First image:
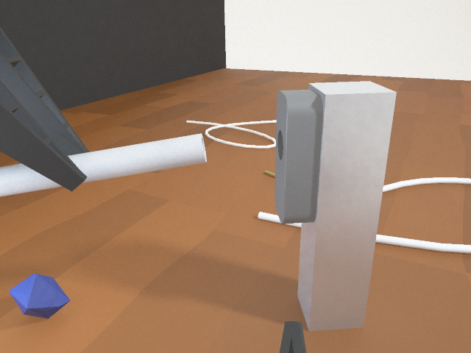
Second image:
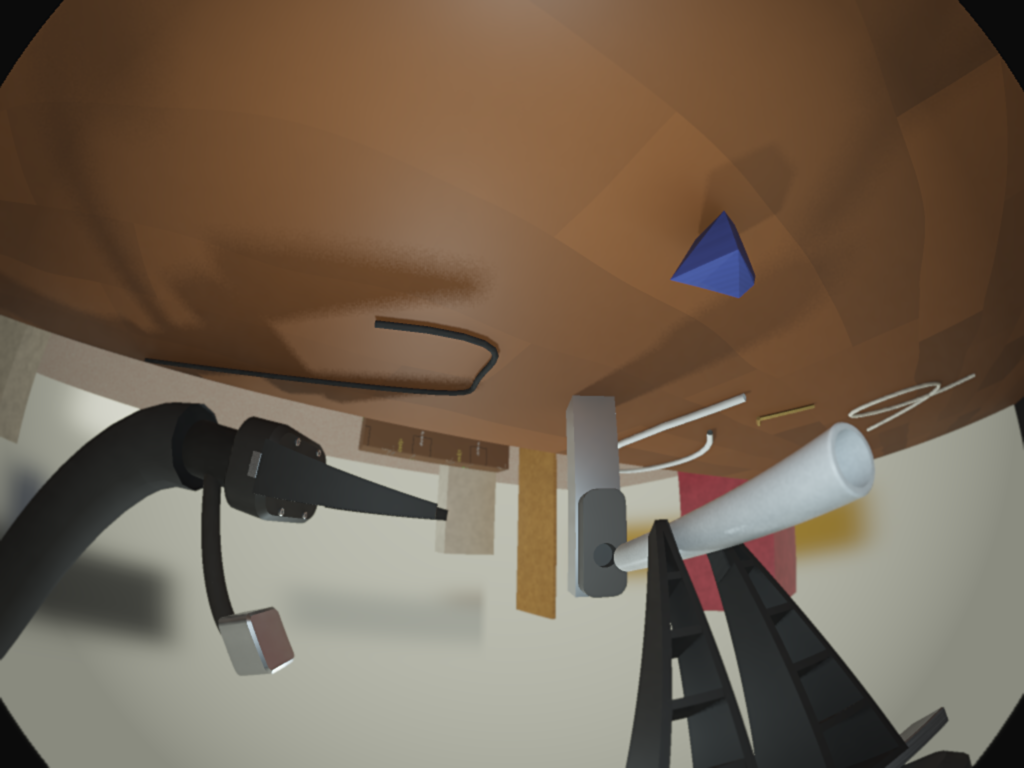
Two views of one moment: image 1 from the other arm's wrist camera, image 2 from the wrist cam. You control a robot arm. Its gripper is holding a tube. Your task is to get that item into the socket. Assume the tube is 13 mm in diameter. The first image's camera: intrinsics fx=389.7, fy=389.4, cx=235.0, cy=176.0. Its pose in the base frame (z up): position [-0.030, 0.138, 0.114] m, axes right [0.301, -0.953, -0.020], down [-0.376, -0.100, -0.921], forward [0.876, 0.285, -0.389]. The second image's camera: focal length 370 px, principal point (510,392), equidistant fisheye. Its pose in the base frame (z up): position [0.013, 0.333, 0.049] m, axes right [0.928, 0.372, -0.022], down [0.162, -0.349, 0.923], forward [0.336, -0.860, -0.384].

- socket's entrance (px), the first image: (280,145)
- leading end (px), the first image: (203,148)
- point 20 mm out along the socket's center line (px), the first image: (235,147)
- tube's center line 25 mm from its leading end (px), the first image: (148,157)
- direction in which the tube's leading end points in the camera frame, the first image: [0.99, -0.16, -0.01]
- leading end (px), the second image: (627,556)
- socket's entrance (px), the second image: (605,555)
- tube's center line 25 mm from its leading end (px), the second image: (648,550)
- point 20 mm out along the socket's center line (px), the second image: (616,556)
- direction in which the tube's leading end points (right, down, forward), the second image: [-0.03, 0.51, 0.86]
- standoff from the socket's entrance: 33.8 mm
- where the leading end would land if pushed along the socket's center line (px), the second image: (608,554)
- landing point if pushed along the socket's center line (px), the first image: (279,144)
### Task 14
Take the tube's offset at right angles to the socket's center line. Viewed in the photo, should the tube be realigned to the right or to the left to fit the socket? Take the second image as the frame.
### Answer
Left
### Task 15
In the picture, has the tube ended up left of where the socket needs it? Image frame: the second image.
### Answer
No
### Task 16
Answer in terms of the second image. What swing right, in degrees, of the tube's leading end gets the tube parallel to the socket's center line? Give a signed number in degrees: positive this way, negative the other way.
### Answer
1.3
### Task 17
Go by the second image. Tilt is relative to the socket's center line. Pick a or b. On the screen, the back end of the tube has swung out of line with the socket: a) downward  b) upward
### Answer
b
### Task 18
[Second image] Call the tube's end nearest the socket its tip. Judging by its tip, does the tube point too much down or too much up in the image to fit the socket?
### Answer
down
